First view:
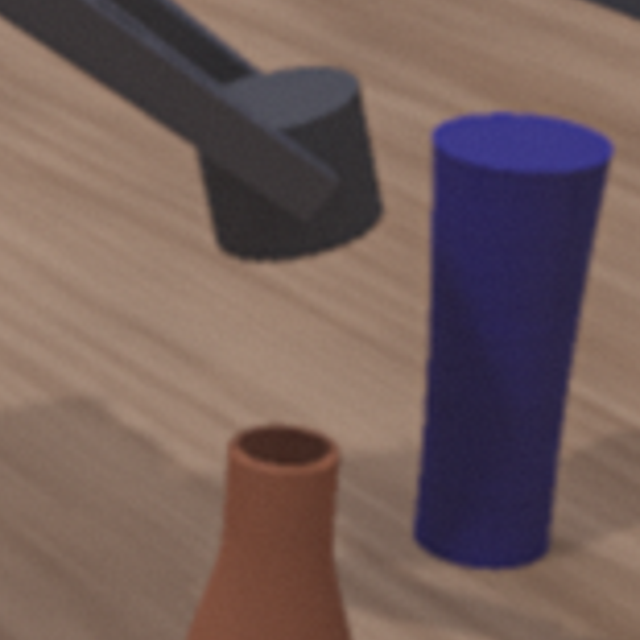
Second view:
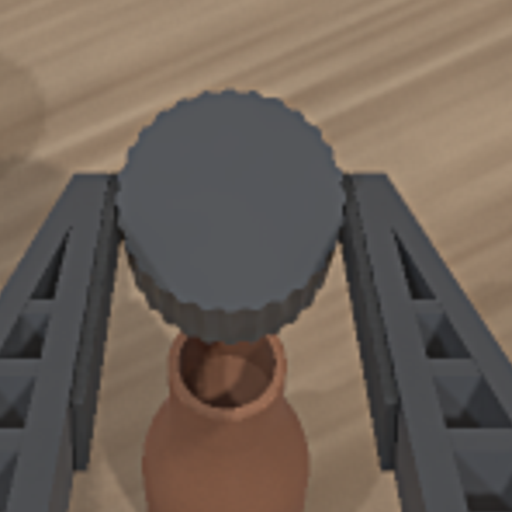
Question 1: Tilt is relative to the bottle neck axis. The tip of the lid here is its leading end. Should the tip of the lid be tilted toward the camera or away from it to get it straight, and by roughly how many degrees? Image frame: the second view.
Toward the camera, 15°
